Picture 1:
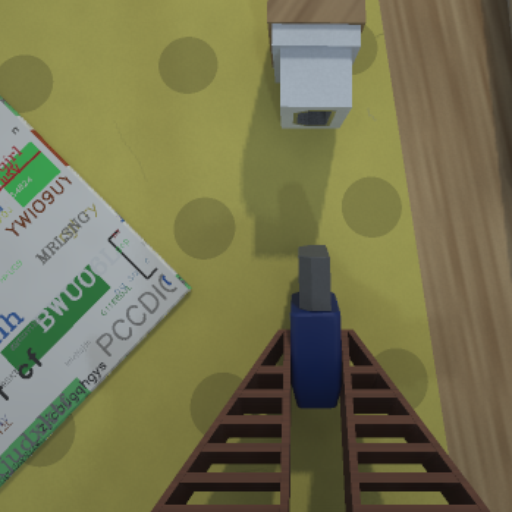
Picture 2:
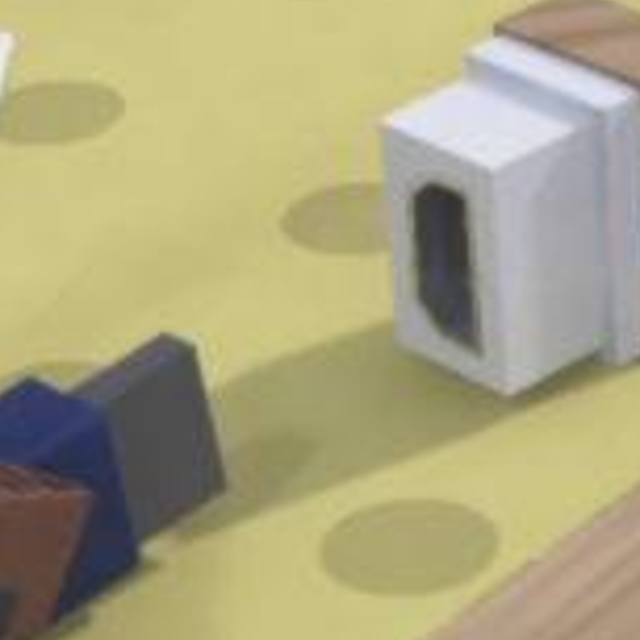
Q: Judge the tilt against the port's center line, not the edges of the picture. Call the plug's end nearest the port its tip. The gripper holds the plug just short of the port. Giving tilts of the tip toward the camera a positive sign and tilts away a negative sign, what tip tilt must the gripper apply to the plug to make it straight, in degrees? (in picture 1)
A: -6°
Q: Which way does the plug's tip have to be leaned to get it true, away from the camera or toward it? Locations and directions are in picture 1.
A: Away
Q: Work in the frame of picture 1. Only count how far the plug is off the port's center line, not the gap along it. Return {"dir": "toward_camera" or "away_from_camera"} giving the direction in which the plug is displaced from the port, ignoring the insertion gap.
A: {"dir": "away_from_camera"}
